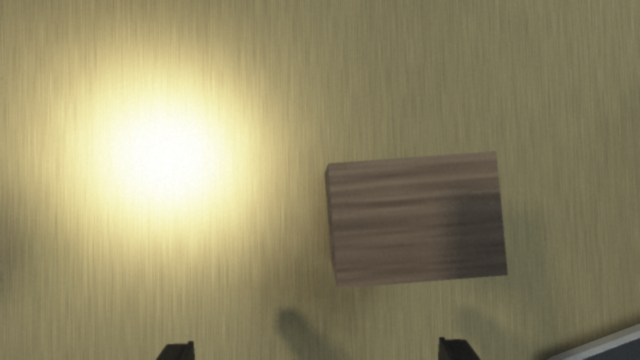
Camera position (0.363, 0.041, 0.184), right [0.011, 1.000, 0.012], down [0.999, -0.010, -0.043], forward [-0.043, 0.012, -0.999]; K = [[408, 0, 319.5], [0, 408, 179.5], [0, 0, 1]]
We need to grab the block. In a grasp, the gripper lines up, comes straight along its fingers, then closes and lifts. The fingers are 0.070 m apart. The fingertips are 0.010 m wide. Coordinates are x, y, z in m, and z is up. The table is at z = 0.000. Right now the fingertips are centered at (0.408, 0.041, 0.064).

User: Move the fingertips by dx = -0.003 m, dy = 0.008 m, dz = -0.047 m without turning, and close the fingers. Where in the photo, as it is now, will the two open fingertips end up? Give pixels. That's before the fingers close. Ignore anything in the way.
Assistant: (249, 303) and (422, 300)

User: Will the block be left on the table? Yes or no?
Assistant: Yes
